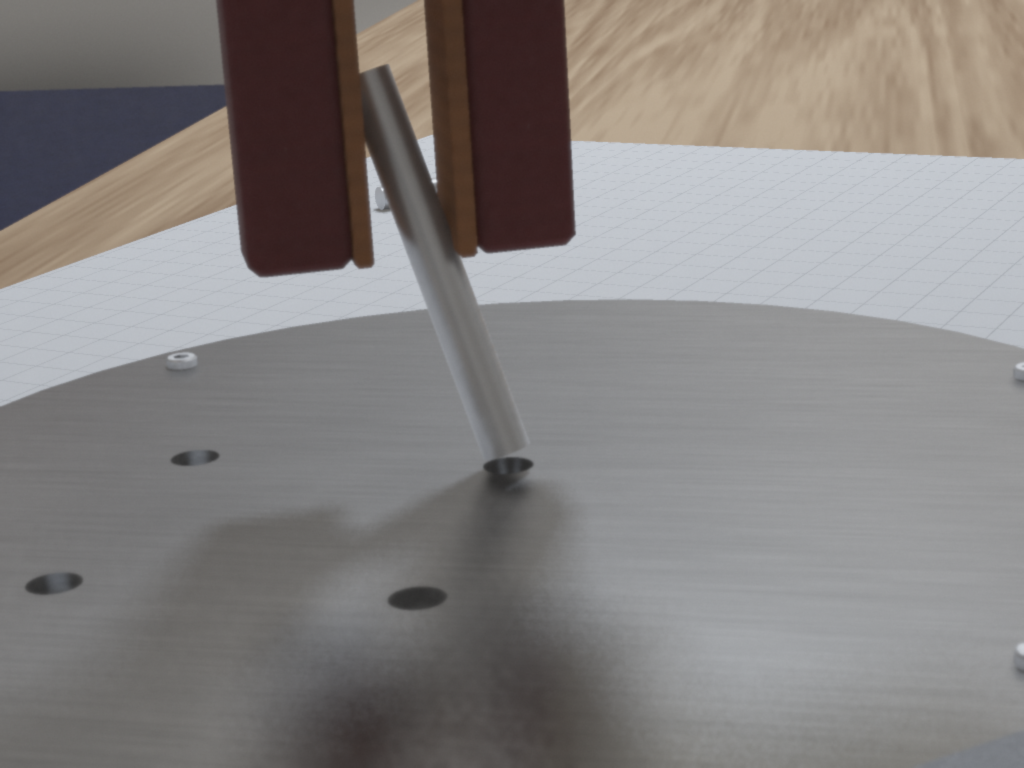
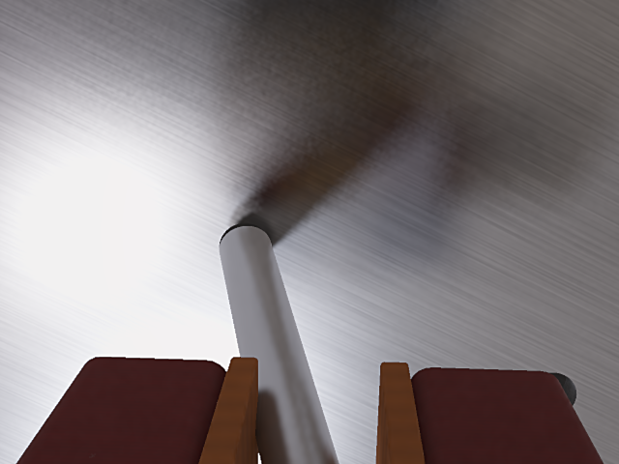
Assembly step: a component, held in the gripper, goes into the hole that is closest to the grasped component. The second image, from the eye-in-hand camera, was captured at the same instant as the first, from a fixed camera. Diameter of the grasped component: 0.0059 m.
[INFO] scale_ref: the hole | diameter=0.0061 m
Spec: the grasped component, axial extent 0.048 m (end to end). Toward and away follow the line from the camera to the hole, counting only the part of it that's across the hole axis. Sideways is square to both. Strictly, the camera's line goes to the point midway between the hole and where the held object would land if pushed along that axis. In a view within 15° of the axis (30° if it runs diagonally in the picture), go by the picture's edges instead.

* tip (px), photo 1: (506, 451)
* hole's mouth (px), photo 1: (508, 465)
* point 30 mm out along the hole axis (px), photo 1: (493, 222)
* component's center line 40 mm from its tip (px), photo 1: (389, 136)
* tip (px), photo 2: (245, 248)
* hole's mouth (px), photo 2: (245, 248)
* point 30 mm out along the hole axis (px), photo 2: (198, 375)
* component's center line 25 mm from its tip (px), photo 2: (285, 406)
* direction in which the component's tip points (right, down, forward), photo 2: [-0.20, -0.51, 0.83]
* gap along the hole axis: 0.002 m
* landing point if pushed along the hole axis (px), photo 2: (247, 242)
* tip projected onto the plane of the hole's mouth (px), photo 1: (507, 467)

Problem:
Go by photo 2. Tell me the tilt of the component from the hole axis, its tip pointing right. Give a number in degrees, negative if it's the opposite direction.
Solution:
-18.2

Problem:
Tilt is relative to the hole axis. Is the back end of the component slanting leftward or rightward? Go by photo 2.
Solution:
It slants rightward.

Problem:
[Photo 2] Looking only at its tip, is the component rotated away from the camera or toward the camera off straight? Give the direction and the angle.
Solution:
Toward the camera, 8.0°

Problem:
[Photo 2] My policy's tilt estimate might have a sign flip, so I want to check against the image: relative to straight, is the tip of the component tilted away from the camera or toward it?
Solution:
The tip is tilted toward the camera.

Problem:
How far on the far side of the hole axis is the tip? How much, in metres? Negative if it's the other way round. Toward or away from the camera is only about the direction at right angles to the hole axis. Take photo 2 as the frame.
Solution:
-0.001

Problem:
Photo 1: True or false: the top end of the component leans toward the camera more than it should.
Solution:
False
